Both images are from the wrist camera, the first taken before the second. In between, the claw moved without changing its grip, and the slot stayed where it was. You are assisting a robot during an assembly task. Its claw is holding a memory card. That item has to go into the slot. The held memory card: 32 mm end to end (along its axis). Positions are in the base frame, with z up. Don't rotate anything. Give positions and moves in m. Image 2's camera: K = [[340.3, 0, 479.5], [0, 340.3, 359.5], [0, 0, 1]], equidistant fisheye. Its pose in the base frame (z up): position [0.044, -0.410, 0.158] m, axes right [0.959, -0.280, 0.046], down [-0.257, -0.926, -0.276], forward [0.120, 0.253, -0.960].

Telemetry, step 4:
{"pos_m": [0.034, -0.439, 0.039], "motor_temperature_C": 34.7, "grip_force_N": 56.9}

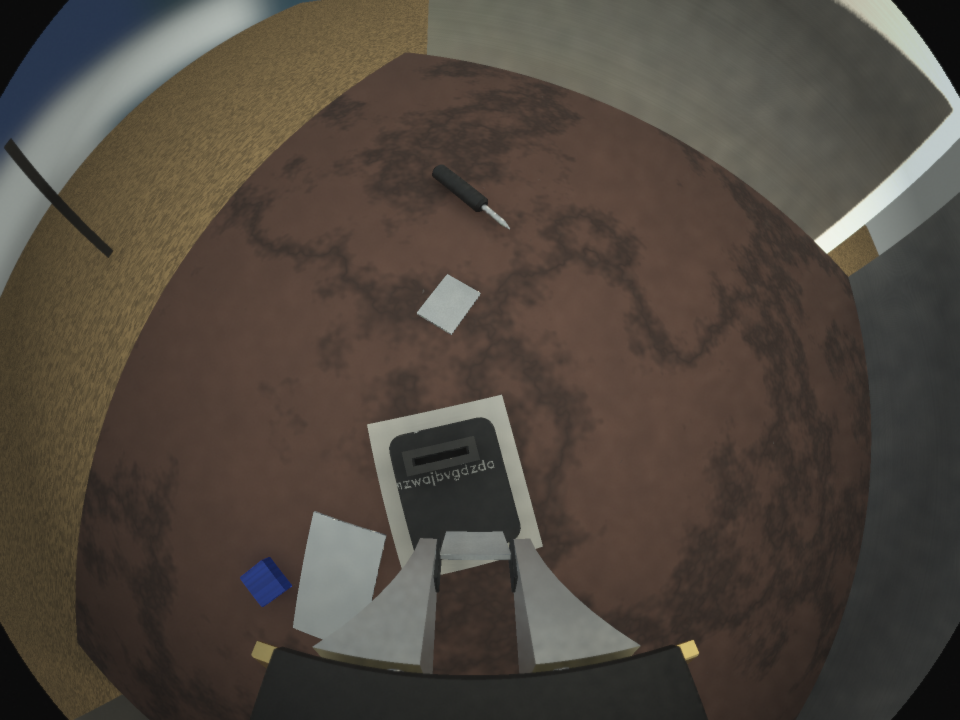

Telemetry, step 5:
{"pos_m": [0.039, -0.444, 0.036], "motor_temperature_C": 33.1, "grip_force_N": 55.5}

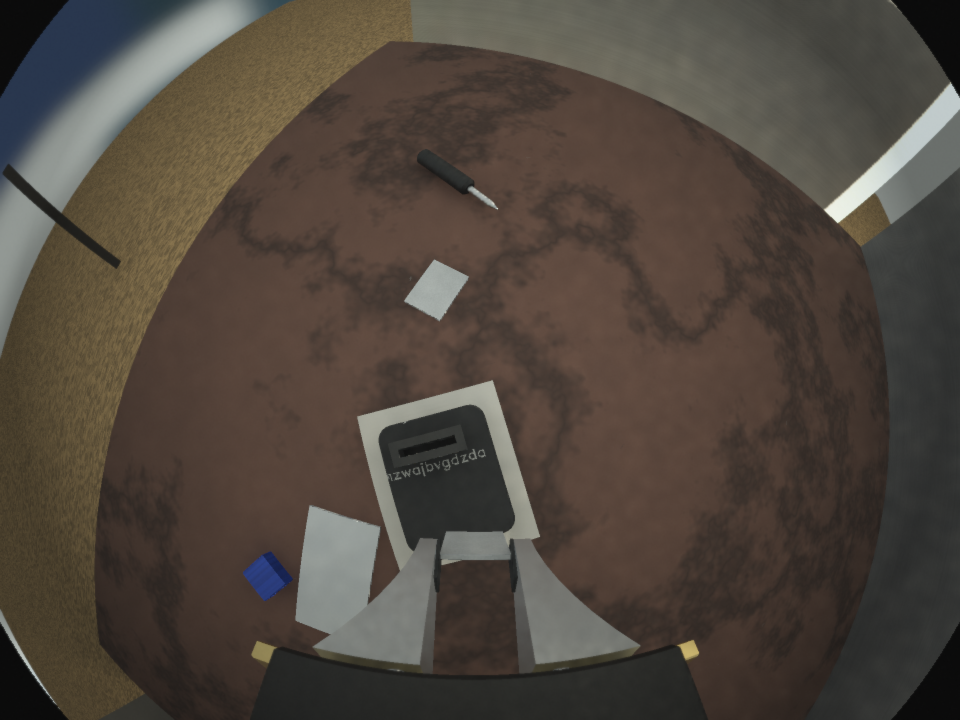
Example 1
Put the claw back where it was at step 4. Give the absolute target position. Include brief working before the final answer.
Now at [0.039, -0.444, 0.036]
Move by [-0.005, 0.005, 0.003]
x: 0.039 - 0.005 = 0.034
y: -0.444 + 0.005 = -0.439
z: 0.036 + 0.003 = 0.039
Answer: [0.034, -0.439, 0.039]
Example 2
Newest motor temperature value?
33.1 C
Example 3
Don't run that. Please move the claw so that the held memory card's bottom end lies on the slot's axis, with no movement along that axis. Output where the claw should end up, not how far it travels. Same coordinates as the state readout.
[0.030, -0.402, 0.036]
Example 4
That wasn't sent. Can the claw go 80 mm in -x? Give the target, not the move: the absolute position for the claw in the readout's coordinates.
[-0.041, -0.444, 0.036]
